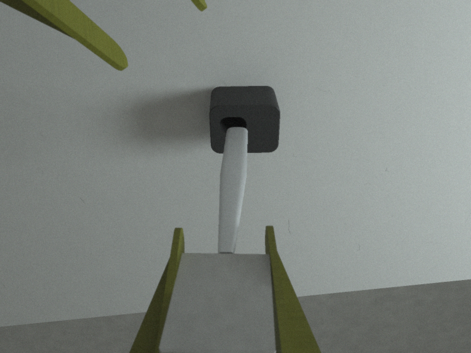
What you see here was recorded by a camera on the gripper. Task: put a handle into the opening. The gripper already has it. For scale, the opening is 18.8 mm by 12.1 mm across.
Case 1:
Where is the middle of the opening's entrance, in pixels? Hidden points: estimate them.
(232, 125)
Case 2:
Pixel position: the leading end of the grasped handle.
(237, 129)
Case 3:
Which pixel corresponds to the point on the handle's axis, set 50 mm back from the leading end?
(234, 164)
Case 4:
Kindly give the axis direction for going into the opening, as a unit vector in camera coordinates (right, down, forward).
[-0.02, -0.54, 0.84]
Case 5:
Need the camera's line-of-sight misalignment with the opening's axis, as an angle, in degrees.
26 degrees
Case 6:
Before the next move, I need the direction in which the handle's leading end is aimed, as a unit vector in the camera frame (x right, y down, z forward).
[0.03, -0.46, 0.89]
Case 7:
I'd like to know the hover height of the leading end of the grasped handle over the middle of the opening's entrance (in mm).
26 mm
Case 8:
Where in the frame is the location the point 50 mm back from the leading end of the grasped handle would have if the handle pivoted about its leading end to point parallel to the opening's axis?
(239, 173)
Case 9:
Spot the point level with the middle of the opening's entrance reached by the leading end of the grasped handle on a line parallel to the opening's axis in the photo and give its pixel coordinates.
(236, 113)
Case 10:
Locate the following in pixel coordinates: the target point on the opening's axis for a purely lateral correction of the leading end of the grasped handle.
(233, 142)
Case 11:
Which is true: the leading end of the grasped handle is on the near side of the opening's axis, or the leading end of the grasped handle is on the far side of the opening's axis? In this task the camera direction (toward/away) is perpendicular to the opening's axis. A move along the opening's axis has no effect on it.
near side
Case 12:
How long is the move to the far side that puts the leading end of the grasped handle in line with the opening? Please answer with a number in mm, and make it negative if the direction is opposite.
+9
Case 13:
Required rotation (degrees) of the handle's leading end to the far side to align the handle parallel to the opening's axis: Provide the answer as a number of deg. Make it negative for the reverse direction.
-6
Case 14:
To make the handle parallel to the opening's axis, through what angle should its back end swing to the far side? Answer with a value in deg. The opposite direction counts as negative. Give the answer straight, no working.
+6
